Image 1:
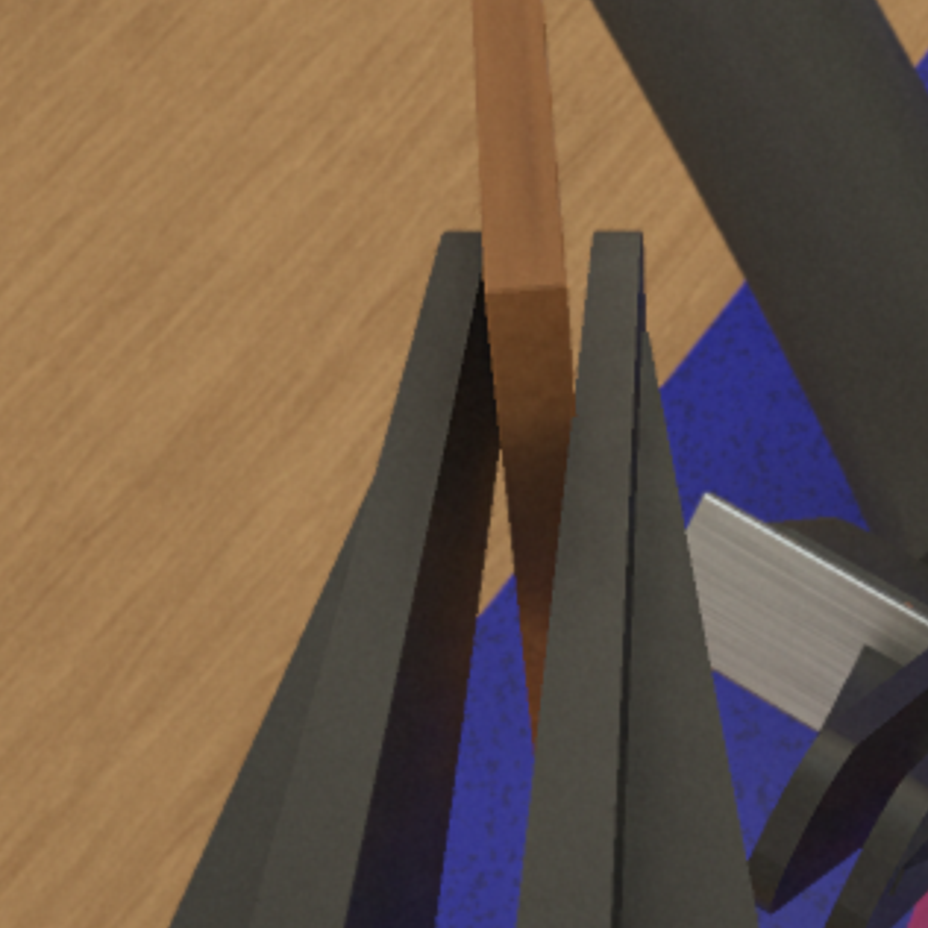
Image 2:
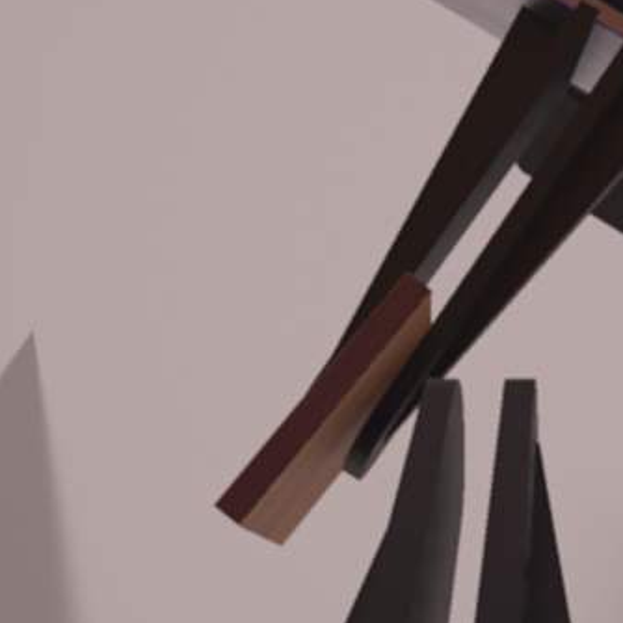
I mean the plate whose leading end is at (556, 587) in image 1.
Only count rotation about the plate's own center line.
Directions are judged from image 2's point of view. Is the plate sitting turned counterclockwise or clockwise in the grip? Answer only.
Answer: Clockwise
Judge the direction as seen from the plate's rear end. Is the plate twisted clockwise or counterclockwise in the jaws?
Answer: Counterclockwise
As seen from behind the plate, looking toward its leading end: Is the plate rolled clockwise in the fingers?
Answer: No
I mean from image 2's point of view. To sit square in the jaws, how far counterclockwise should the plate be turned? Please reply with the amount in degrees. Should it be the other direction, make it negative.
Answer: 6.3
